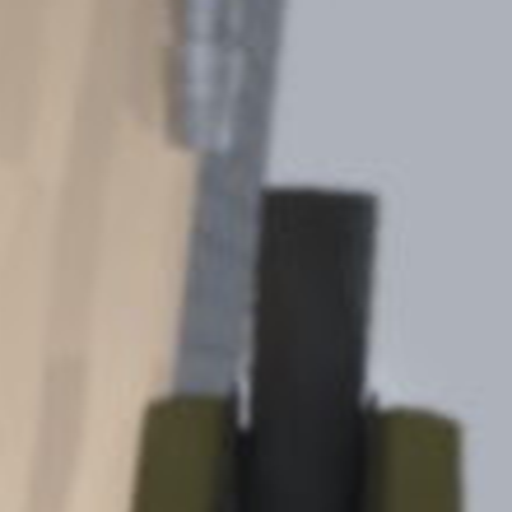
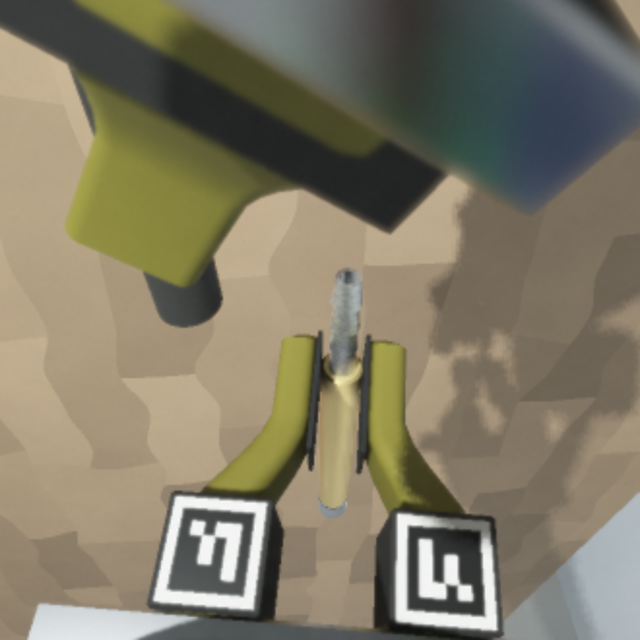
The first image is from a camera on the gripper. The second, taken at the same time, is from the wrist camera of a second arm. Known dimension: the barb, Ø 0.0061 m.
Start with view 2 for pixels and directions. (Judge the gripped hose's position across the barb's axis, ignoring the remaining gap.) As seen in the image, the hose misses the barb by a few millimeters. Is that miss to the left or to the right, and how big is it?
To the left, 28.1 mm
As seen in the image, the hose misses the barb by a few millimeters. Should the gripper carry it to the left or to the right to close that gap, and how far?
To the right, 28.1 mm
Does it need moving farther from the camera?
Yes.
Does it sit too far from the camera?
No.
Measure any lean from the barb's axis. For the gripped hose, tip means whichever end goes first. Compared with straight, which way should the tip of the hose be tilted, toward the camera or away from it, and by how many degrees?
Away from the camera, 2.7°
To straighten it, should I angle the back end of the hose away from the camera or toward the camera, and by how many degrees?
Toward the camera, 2.7 degrees
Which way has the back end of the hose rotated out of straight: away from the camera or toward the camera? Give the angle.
Away from the camera, 2.7°
